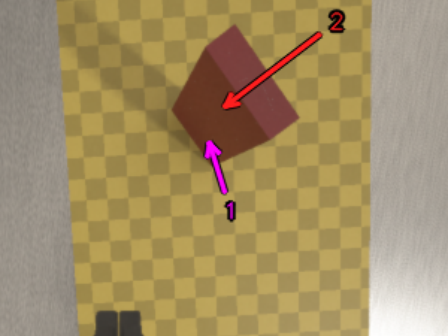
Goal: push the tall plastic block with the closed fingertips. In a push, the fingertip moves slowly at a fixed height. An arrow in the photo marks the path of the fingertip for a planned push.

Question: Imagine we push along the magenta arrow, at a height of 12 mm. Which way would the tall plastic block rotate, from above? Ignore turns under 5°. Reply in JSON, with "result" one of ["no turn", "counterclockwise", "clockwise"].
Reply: {"result": "no turn"}
